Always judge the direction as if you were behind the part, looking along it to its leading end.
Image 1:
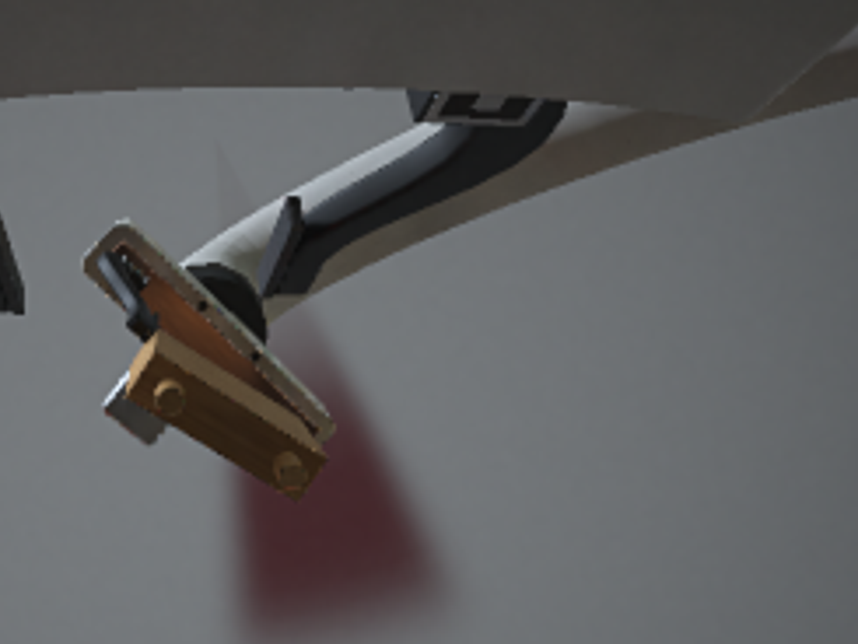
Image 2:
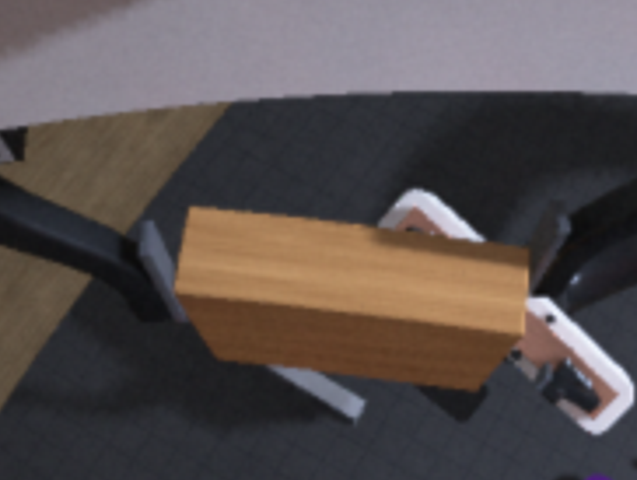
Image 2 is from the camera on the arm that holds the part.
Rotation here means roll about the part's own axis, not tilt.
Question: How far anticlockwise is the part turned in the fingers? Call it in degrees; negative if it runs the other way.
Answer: -11.3

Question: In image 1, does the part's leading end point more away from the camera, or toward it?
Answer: Toward

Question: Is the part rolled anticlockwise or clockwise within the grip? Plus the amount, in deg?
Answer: 11.3 degrees clockwise
